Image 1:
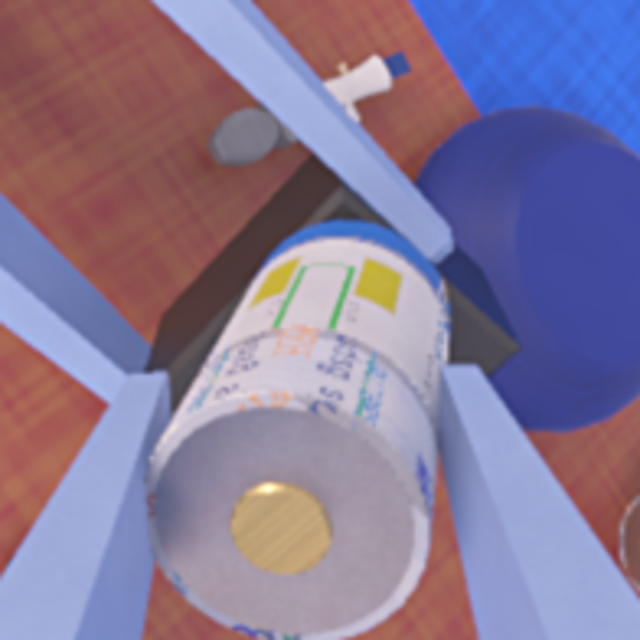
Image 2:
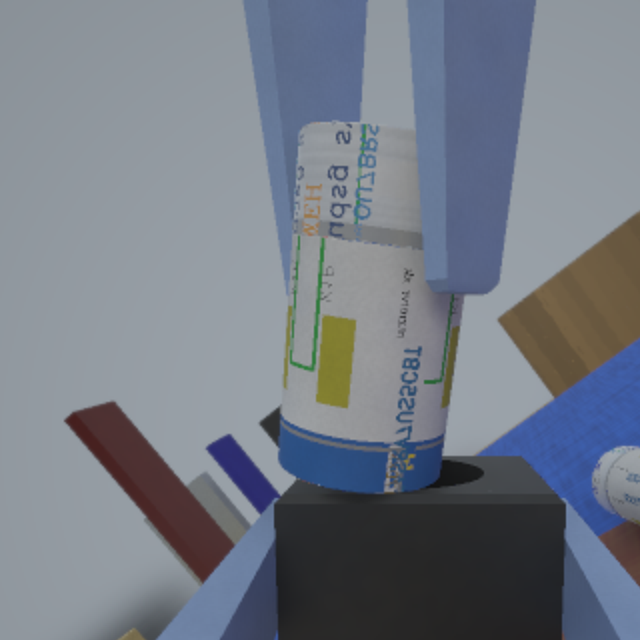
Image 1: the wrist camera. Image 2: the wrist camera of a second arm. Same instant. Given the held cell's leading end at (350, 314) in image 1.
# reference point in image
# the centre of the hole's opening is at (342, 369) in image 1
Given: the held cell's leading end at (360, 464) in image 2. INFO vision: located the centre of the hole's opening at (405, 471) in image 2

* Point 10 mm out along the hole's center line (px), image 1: (345, 396)
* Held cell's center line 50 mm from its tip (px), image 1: (298, 473)
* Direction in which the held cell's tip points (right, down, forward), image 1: [0.15, -0.36, 0.92]
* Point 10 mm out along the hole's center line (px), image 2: (405, 425)
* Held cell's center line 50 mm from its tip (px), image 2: (386, 208)
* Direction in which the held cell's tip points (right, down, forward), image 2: [-0.12, 0.95, 0.27]
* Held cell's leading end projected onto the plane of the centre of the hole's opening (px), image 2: (360, 478)
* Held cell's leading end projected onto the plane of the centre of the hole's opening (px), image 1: (349, 308)
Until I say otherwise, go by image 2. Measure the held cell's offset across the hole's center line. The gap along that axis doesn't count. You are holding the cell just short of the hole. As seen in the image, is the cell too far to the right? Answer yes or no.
No
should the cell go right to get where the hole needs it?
yes
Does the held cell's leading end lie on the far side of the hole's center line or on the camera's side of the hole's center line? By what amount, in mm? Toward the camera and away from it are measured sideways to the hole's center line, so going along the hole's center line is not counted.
Camera's side, 6 mm
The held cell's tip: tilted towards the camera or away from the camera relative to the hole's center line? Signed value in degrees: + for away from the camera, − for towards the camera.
8
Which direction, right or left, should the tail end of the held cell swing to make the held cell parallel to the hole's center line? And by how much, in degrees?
Left, 7 deg
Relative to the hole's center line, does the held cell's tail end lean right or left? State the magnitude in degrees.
Right, 7 deg
